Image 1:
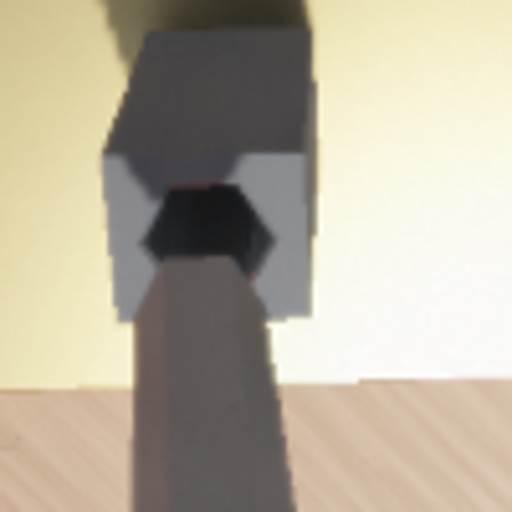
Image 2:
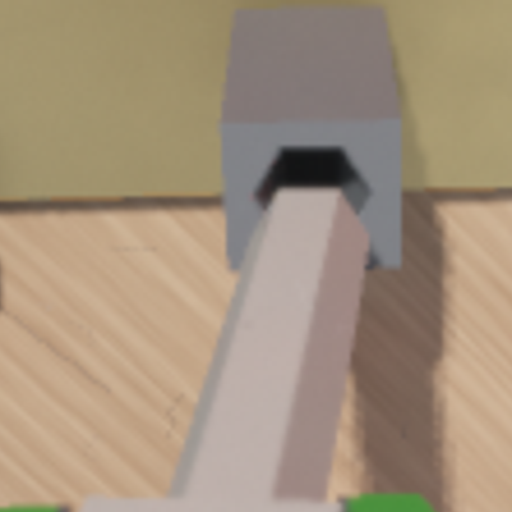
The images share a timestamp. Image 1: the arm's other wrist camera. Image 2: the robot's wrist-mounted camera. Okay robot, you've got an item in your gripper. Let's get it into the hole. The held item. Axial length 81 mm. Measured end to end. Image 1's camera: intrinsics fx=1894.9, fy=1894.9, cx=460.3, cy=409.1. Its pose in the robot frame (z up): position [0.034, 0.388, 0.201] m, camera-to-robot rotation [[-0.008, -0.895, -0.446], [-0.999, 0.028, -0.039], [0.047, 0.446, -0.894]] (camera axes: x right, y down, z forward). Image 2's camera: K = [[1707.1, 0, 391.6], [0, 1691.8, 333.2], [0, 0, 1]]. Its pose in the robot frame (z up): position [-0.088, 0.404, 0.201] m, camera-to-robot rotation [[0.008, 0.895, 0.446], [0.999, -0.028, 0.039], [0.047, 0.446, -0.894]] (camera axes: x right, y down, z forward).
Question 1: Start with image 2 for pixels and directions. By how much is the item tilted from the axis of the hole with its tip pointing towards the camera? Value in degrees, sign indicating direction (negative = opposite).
0
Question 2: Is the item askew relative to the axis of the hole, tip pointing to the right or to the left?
Right
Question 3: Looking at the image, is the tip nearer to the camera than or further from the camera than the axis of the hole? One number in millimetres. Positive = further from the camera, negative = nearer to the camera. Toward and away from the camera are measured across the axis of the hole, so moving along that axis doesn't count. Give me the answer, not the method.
-1.2
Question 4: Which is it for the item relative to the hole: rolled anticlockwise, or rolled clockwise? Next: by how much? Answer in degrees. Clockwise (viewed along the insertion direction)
0°
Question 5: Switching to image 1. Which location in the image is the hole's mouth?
x=207, y=240
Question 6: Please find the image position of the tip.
x=200, y=311
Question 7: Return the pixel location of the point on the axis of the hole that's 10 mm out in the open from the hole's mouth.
x=198, y=285
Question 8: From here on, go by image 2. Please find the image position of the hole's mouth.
x=313, y=197
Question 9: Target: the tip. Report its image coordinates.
x=310, y=236
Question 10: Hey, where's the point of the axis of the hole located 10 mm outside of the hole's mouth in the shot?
x=313, y=237
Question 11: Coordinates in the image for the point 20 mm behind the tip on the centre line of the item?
x=286, y=335
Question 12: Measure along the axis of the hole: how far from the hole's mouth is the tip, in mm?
12.6 mm
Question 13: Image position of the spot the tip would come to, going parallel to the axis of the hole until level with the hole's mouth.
x=310, y=186
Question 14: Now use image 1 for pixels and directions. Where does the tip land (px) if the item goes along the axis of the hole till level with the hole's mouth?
x=211, y=253
